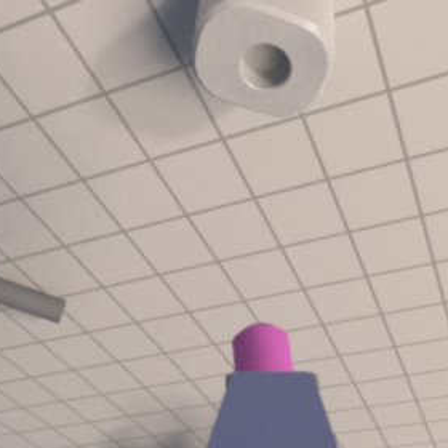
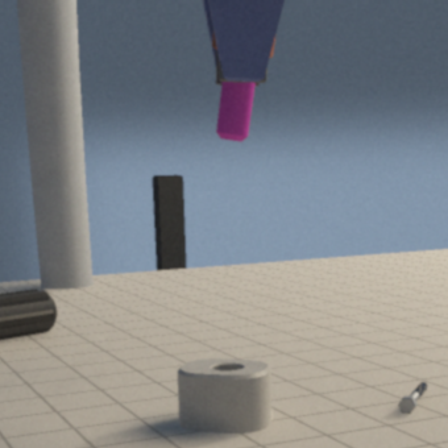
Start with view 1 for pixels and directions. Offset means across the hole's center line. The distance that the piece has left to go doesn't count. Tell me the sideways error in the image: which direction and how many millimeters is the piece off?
Right, 3.1 mm
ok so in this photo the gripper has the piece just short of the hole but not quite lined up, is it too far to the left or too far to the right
too far to the right
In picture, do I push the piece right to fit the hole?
No
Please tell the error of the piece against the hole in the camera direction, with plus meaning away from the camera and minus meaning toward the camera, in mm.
+2.0 mm
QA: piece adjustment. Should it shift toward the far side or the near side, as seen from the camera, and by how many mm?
Near side, 2.0 mm
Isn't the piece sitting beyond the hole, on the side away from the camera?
Yes
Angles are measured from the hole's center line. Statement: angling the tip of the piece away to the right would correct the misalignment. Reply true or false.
true
